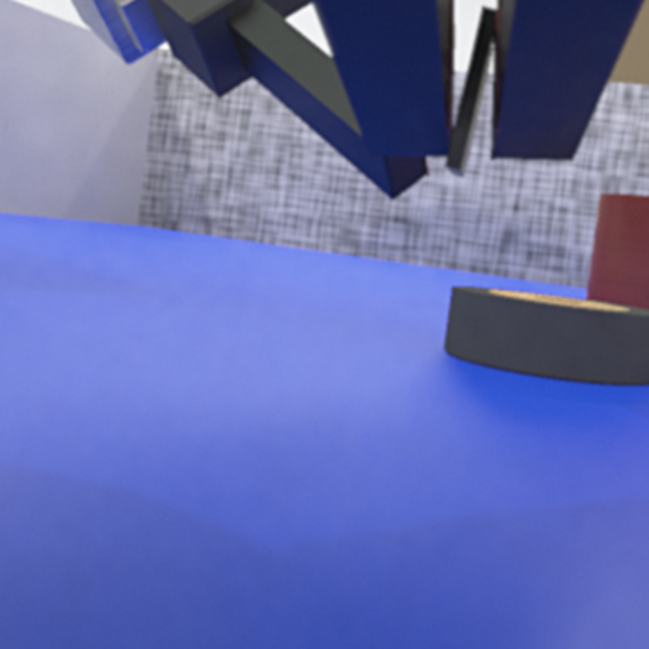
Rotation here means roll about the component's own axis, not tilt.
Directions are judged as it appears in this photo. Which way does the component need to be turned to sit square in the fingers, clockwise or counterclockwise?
Counterclockwise
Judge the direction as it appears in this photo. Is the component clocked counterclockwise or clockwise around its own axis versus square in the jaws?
Clockwise
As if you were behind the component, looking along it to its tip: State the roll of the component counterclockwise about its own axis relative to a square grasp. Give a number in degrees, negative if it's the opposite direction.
-12
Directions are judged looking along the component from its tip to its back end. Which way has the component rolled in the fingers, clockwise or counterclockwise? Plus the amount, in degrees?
12 degrees counterclockwise
